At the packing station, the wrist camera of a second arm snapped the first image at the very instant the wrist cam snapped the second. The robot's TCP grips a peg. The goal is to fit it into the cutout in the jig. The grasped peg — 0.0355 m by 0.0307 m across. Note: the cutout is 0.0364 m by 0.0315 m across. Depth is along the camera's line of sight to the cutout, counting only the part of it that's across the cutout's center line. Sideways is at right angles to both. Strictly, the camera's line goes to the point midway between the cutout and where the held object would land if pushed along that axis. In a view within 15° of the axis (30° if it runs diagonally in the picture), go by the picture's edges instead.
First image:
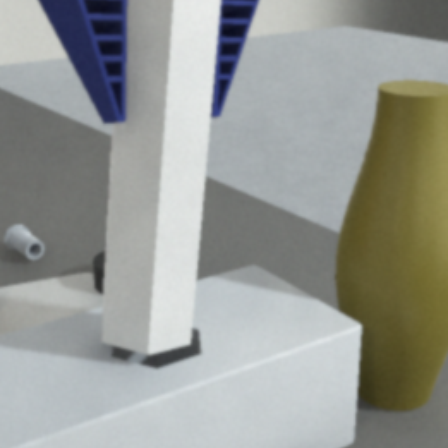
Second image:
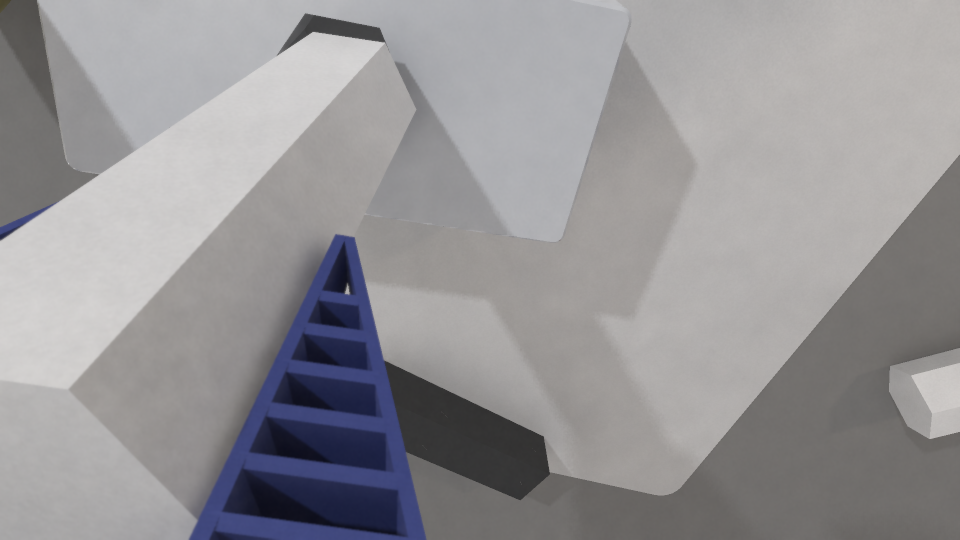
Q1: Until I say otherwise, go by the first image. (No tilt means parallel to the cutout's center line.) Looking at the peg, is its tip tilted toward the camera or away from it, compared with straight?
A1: toward
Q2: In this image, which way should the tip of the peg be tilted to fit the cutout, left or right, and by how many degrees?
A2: Right, 5.3 degrees
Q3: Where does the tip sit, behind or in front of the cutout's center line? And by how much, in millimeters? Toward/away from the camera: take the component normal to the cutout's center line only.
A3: 0 mm
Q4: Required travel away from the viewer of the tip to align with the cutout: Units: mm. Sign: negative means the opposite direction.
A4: 0
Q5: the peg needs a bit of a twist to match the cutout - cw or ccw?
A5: cw
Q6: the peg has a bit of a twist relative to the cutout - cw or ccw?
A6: ccw
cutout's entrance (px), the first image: (156, 342)
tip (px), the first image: (145, 332)
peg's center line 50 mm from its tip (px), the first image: (154, 198)
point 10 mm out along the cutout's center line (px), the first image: (156, 317)
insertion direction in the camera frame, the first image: [0.00, 0.94, 0.35]
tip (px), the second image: (348, 99)
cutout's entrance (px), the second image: (338, 83)
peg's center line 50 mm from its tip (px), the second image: (283, 176)
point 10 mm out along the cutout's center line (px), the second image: (332, 95)
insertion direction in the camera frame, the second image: [-0.04, -0.55, 0.84]
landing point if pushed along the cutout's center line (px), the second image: (350, 94)
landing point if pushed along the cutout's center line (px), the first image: (145, 342)
